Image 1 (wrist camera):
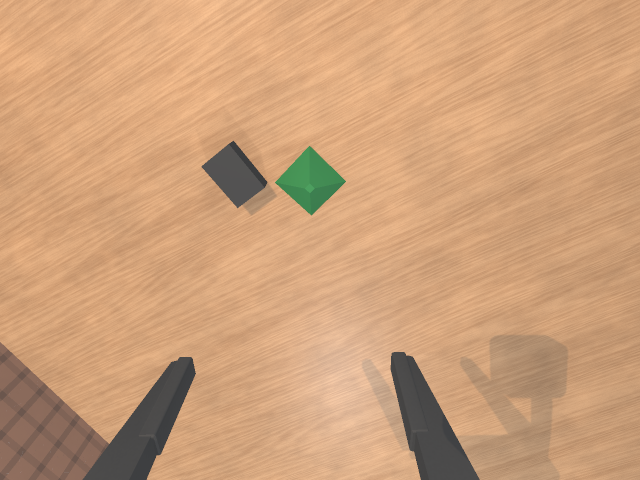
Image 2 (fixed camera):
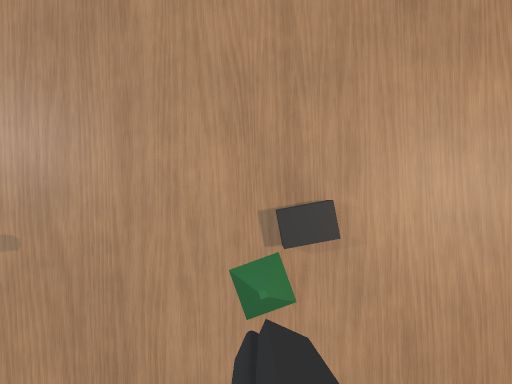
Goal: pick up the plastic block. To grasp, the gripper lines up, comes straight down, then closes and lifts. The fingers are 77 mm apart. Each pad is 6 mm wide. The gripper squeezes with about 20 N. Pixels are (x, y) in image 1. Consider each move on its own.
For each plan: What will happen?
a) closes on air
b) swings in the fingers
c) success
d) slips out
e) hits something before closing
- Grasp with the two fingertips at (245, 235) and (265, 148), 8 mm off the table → d
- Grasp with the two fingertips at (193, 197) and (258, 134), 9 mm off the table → c
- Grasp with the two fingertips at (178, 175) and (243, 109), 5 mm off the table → a
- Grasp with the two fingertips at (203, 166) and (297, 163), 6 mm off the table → e
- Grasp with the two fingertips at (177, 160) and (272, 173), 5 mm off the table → c
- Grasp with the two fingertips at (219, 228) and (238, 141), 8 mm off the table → c
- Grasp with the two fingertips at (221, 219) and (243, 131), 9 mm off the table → c
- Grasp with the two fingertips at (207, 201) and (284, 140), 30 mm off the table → a
